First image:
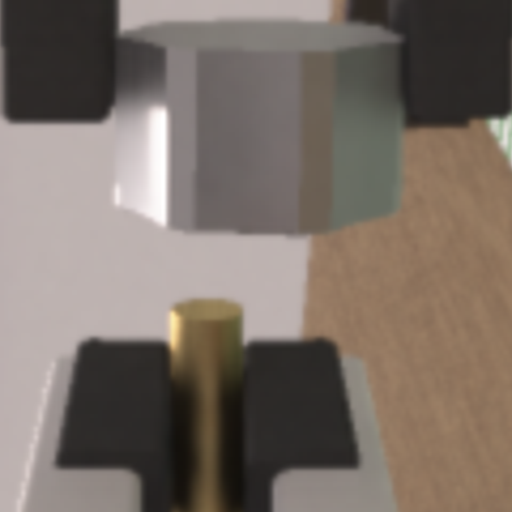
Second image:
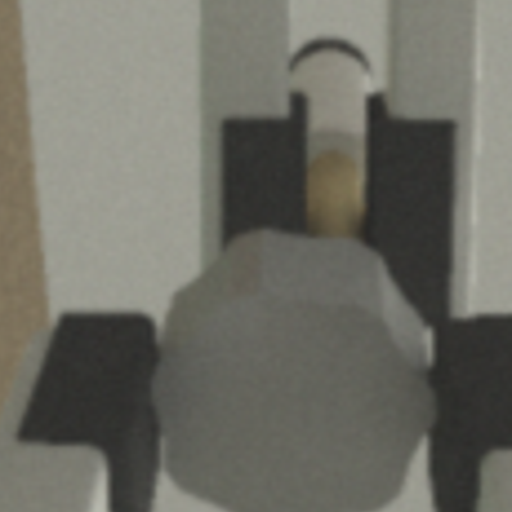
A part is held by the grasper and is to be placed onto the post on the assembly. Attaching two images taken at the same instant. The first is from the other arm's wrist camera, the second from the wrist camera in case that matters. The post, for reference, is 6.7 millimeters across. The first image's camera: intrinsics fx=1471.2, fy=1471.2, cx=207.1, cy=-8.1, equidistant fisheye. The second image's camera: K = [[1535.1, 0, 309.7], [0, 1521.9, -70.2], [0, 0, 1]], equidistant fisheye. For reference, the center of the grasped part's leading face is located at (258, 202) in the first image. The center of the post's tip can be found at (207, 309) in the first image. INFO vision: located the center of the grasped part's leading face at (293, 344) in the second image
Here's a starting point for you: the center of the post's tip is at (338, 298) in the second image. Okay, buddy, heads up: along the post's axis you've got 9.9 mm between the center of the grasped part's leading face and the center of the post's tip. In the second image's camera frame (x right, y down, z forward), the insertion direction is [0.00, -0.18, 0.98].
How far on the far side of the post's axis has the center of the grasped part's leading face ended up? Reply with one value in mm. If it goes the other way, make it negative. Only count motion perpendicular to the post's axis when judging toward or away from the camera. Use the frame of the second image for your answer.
0.6
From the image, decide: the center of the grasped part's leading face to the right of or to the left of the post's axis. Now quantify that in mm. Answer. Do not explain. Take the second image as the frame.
Left, 4.6 mm
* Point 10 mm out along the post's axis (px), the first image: (207, 203)
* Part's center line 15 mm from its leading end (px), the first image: (260, 37)
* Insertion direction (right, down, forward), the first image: [0.00, 1.00, 0.09]
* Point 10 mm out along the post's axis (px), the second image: (340, 339)
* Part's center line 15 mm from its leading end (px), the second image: (290, 416)
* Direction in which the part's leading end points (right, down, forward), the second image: [0.00, -0.18, 0.98]
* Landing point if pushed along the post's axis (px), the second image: (294, 304)
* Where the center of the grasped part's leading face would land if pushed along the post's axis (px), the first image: (257, 306)
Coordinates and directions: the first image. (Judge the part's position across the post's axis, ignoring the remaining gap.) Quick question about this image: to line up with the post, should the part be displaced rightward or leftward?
It should be displaced leftward.
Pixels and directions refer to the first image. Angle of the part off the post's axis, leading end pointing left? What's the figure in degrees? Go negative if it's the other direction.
0
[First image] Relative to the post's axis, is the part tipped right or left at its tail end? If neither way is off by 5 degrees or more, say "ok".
ok
